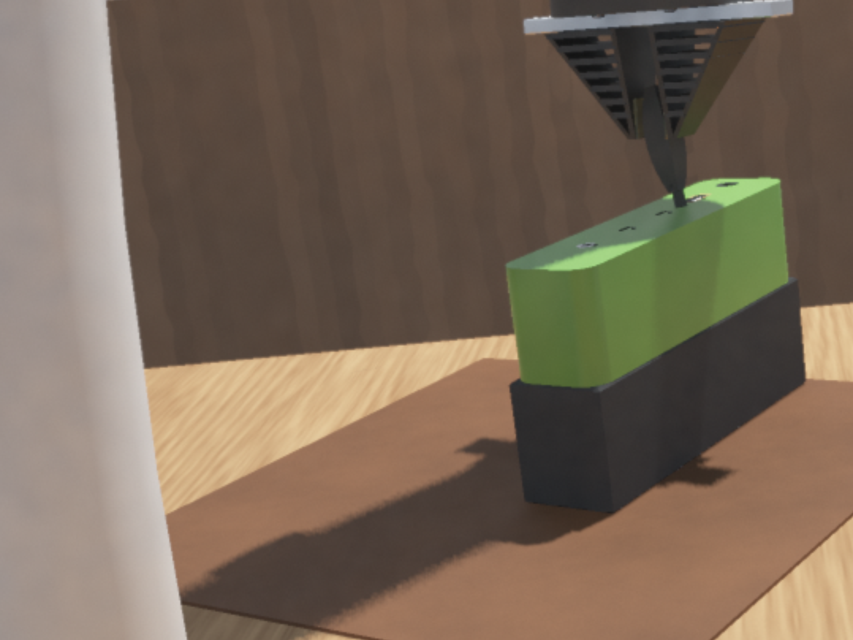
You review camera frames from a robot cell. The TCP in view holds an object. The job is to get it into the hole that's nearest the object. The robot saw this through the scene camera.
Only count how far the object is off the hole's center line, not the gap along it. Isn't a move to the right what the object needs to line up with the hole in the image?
No
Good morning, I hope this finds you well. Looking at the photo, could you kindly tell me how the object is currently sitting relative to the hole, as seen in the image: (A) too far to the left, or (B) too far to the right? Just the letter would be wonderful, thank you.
B
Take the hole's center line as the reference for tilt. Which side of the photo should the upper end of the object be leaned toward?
The right.
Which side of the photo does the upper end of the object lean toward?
The left.
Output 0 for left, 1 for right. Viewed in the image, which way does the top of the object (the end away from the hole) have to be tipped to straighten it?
1
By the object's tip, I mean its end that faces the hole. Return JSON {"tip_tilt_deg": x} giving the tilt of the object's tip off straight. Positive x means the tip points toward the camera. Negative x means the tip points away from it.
{"tip_tilt_deg": 14}
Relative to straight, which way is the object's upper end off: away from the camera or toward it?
Its upper end is off away from the camera.
